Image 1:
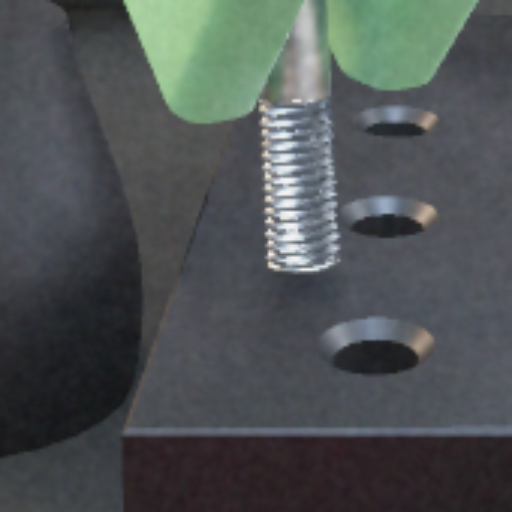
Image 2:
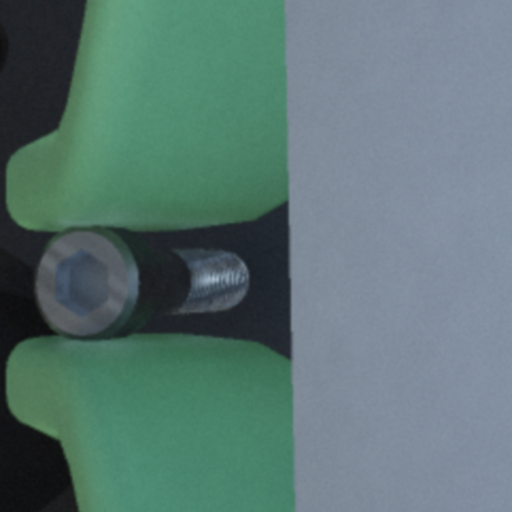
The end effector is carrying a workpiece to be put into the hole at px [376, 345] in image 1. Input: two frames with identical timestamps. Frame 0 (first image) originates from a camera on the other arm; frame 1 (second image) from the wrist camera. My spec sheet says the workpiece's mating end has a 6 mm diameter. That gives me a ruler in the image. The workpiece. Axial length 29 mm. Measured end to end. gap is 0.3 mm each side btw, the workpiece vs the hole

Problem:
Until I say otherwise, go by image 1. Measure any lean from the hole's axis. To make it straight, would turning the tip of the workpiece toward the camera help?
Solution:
No
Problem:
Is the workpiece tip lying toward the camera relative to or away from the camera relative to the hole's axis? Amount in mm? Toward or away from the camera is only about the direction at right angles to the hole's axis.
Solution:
11.6 mm away
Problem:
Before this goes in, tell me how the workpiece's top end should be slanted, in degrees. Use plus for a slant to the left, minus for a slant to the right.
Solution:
-3°
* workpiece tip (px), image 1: (303, 262)
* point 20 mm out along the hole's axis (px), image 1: (381, 103)
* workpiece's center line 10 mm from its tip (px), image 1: (297, 147)
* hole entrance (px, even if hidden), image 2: (354, 283)
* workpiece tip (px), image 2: (222, 280)
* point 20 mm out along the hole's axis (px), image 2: (314, 285)
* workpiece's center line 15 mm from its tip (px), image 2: (159, 281)
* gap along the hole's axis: 1.6 mm
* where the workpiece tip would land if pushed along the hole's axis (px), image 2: (227, 280)
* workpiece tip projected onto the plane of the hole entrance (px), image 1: (303, 280)
